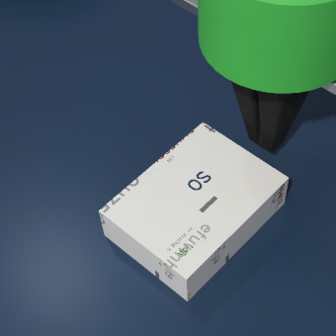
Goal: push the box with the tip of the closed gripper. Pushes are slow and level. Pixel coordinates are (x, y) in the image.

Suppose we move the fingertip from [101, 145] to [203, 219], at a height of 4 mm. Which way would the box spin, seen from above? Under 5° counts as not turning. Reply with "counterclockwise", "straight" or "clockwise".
straight
